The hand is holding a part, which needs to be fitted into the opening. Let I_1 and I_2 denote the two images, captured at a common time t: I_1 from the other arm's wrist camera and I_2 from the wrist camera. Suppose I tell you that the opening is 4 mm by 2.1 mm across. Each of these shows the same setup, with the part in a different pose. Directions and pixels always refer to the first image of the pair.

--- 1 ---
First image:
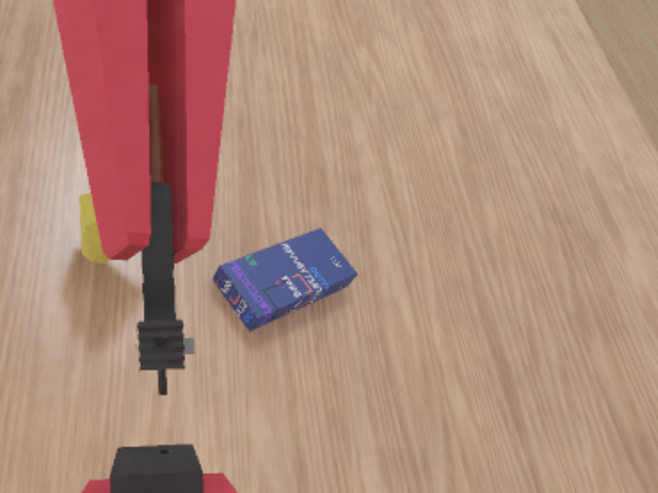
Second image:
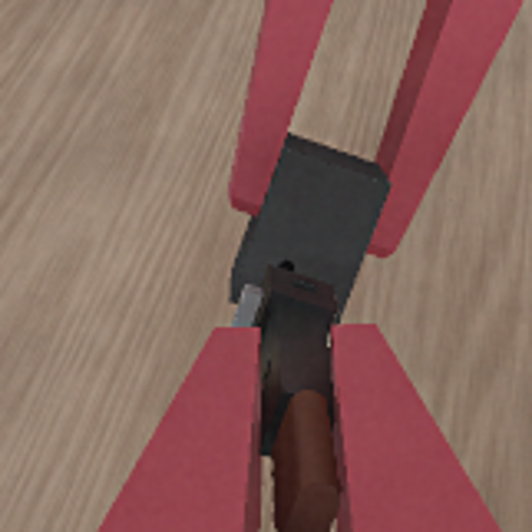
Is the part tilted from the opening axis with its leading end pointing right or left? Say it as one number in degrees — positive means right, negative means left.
0

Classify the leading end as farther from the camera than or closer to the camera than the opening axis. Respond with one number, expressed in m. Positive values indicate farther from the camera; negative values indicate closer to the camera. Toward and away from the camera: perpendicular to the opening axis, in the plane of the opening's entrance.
-0.0001
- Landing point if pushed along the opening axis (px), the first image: [165, 451]

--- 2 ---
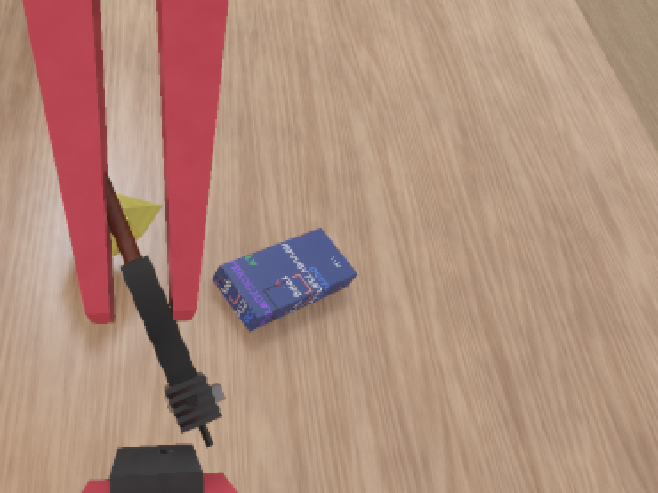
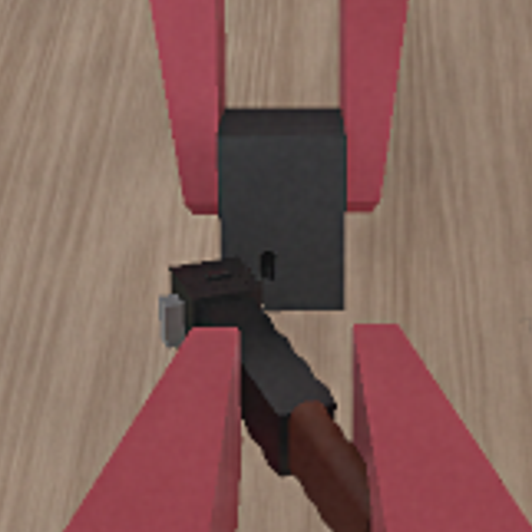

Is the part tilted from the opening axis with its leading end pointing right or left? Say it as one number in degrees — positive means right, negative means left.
20

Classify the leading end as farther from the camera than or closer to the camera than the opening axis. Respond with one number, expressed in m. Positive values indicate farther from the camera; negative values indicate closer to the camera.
0.0026
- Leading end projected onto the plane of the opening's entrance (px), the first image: [209, 446]

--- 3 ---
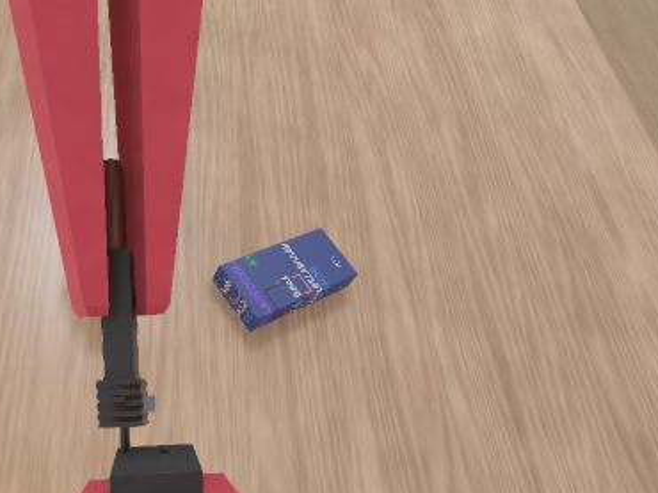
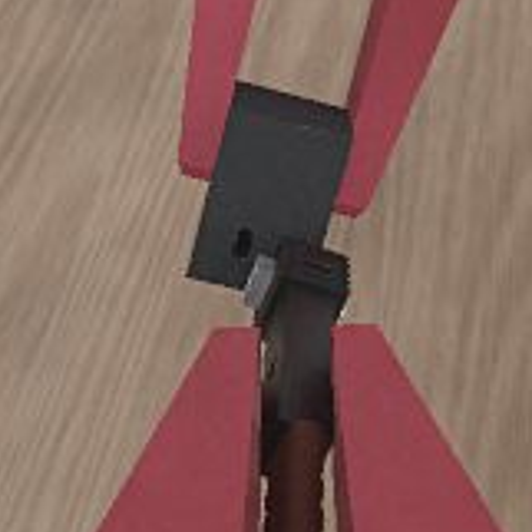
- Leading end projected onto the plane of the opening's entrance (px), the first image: [125, 453]

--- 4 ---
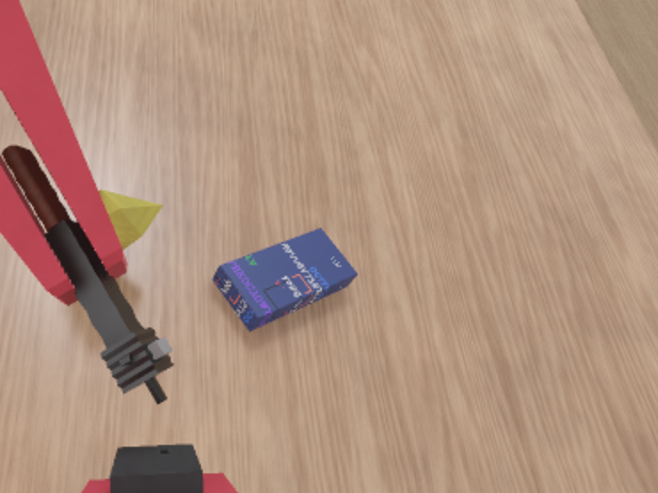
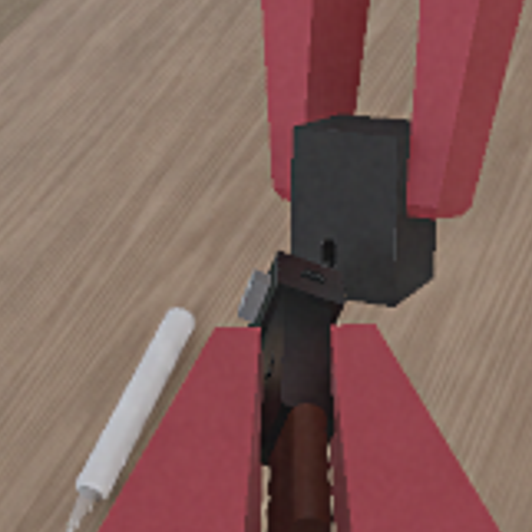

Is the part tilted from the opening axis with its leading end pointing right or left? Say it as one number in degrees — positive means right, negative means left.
28

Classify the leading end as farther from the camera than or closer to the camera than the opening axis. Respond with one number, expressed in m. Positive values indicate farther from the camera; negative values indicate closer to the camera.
0.0013
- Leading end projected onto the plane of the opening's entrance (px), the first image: [164, 449]

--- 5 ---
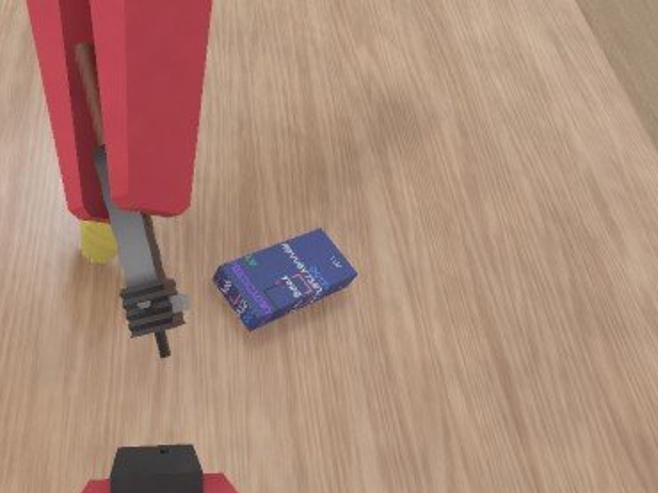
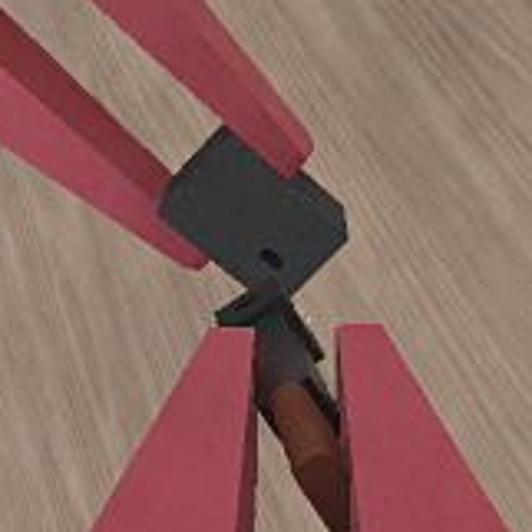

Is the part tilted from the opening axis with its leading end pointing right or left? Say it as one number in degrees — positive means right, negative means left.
12

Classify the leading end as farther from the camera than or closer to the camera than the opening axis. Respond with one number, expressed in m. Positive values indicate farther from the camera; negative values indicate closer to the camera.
-0.0005
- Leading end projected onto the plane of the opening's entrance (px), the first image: [169, 451]

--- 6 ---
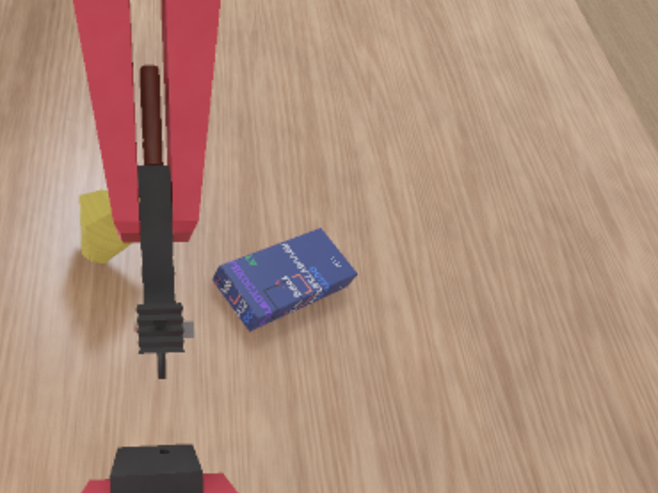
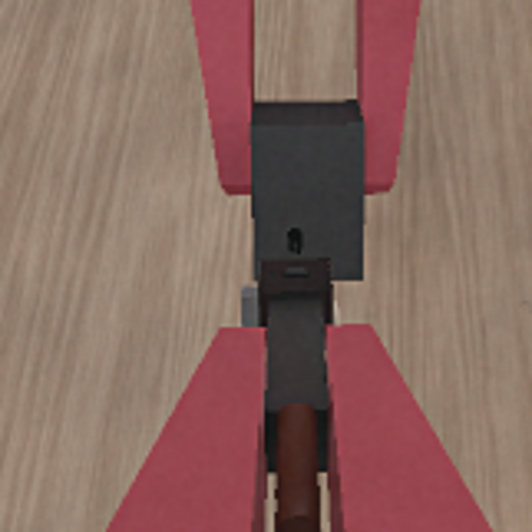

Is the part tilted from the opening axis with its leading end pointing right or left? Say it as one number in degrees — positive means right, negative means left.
0

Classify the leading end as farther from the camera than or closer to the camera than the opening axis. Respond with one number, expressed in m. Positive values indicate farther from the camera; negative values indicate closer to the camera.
0.0000
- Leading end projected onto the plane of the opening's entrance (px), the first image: [165, 451]
